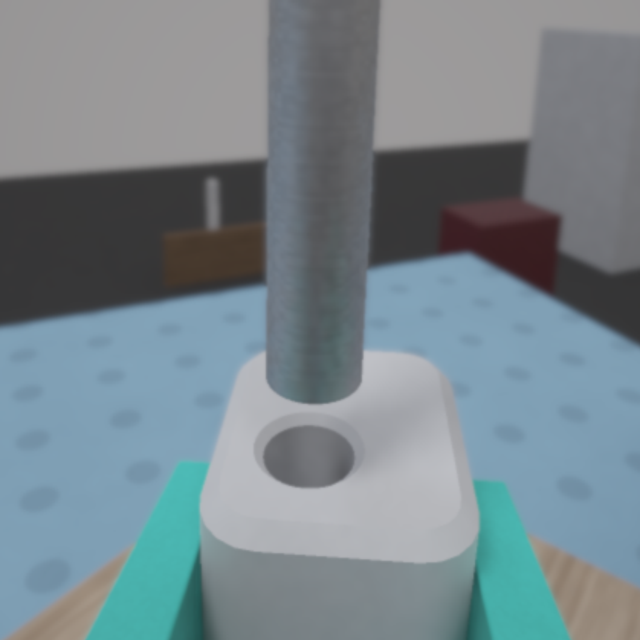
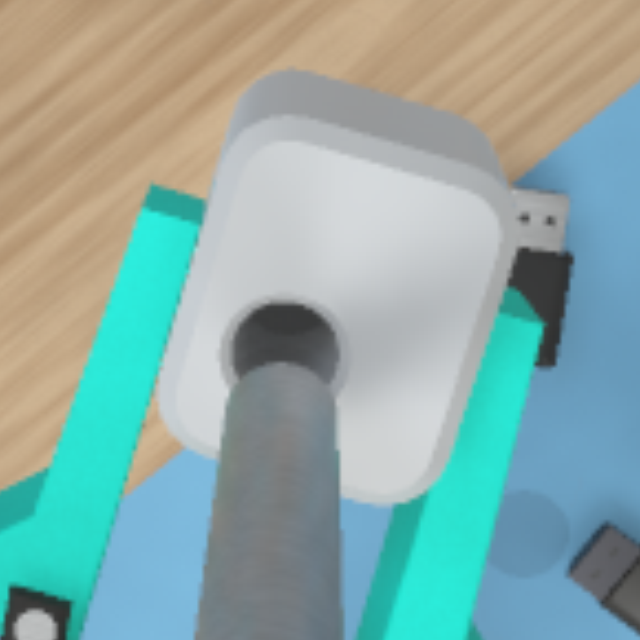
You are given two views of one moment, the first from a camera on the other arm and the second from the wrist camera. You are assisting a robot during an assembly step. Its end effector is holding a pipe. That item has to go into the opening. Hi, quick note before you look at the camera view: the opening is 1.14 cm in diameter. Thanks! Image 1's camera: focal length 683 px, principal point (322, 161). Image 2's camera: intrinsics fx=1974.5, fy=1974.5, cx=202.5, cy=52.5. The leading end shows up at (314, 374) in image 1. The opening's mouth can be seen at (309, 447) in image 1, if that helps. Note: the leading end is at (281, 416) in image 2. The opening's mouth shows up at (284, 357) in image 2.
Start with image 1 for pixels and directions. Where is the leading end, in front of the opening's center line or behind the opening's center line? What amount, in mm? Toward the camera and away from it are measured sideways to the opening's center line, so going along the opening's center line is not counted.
in front, 2 mm
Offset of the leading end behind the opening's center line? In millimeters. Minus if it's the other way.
-2
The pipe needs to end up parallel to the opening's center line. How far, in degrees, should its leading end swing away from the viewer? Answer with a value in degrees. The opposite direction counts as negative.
1
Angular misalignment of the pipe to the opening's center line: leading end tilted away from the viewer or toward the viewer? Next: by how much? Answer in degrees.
toward, 1 degree
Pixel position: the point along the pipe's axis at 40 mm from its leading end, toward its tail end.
(323, 24)
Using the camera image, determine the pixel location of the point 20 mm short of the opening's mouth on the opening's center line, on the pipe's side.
(313, 302)
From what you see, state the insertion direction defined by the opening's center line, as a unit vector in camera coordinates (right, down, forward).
[-0.03, 0.96, 0.28]
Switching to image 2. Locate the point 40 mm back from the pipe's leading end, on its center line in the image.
(271, 593)
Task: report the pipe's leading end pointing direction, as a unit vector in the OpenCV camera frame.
[0.06, -0.17, 0.98]
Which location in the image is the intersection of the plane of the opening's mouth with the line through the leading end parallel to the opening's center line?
(283, 376)
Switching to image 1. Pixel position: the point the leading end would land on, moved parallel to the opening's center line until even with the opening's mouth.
(311, 459)
